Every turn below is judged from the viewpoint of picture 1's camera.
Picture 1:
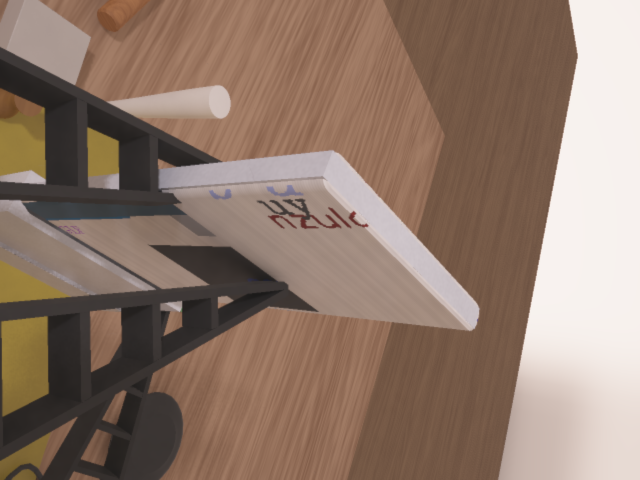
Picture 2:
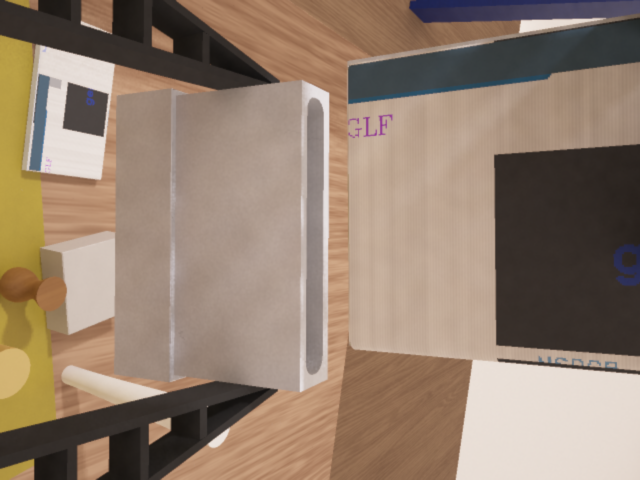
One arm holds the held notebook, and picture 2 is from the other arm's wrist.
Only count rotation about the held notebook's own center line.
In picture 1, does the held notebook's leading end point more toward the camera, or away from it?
away

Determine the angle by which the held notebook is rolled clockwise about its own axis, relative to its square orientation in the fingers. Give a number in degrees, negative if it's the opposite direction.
+30
